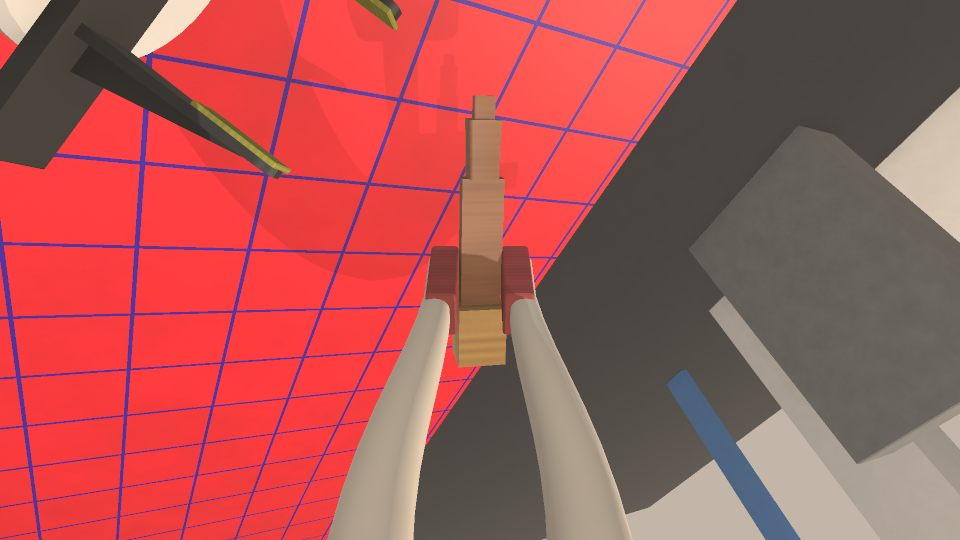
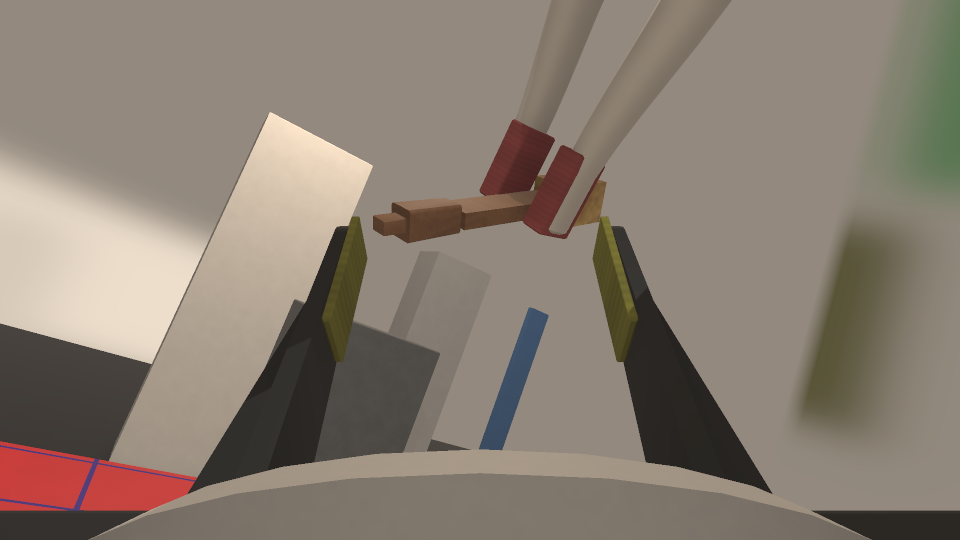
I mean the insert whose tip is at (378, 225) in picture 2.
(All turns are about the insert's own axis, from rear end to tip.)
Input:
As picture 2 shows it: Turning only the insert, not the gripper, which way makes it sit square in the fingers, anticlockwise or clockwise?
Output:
clockwise
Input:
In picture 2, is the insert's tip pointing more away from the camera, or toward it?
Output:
toward
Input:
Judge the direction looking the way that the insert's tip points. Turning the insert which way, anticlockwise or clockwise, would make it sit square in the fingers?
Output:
anticlockwise
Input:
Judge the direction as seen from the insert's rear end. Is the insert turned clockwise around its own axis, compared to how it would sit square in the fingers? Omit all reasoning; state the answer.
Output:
yes
